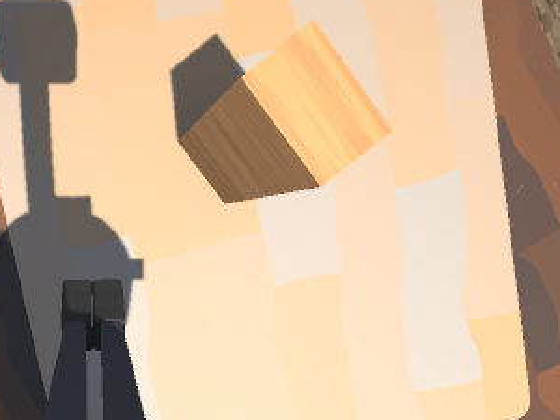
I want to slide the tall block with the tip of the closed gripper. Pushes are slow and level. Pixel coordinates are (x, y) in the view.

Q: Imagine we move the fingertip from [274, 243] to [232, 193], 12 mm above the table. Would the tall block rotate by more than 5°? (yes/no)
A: yes
